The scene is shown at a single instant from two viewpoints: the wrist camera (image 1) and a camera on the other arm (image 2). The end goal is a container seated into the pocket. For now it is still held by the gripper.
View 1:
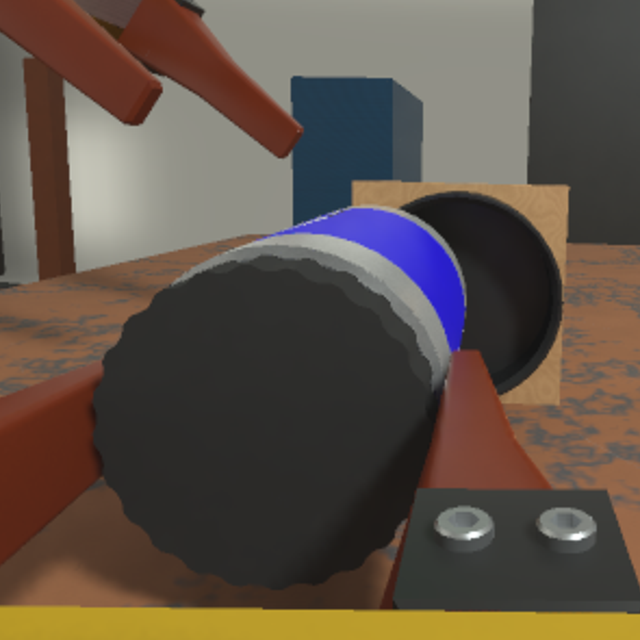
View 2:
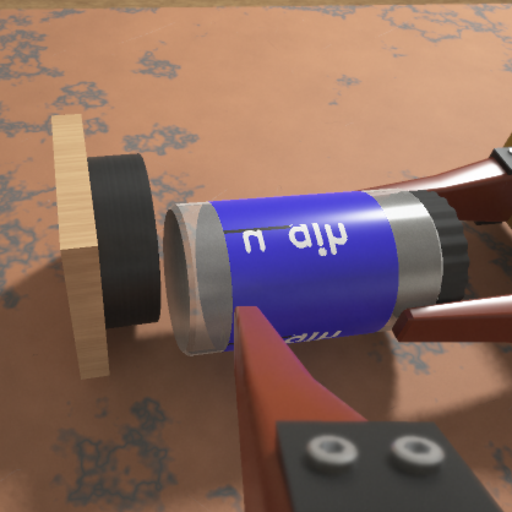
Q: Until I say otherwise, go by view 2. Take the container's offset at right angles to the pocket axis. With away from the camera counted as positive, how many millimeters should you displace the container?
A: 20 mm
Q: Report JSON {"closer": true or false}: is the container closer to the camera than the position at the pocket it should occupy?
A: {"closer": true}
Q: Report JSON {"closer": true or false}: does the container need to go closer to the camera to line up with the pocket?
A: {"closer": false}
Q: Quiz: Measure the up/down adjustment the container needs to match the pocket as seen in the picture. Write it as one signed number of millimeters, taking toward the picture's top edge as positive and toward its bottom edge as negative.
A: +19 mm
